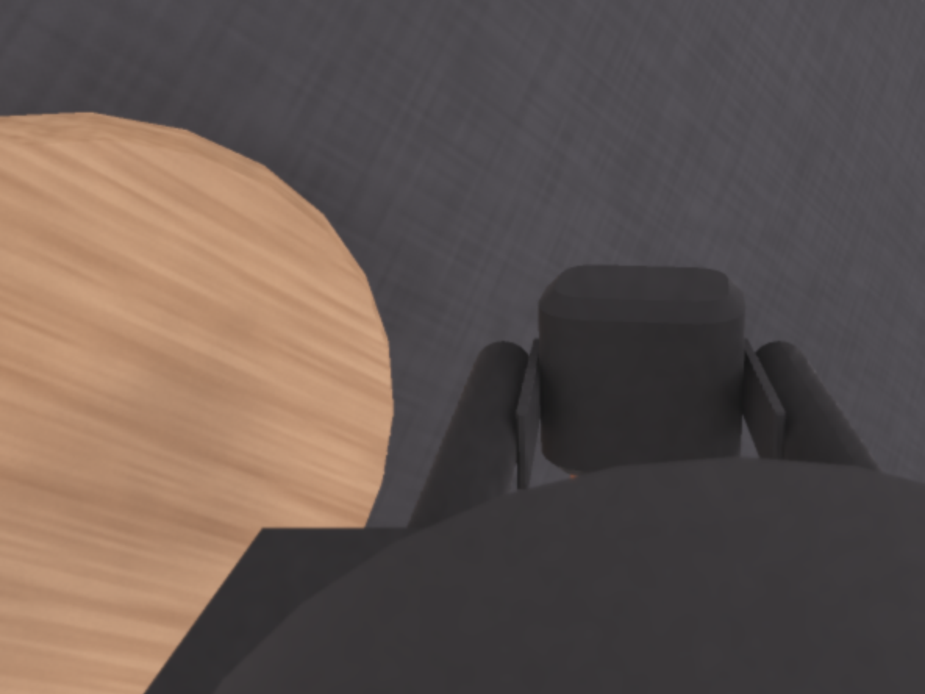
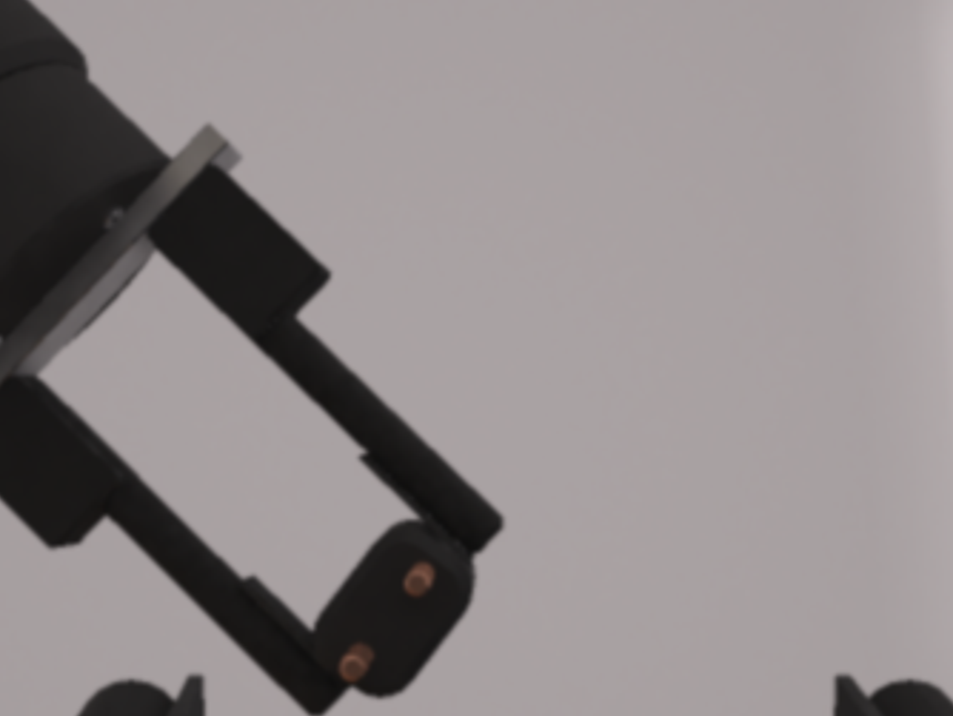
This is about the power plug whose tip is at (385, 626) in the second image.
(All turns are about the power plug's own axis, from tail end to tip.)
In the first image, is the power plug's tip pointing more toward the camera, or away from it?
Away
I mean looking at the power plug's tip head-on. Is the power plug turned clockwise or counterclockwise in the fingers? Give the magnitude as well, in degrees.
6.3° counterclockwise
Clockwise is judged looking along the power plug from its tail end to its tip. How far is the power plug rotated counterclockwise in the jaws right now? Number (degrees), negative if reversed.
-6.3
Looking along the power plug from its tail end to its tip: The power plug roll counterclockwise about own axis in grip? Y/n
No
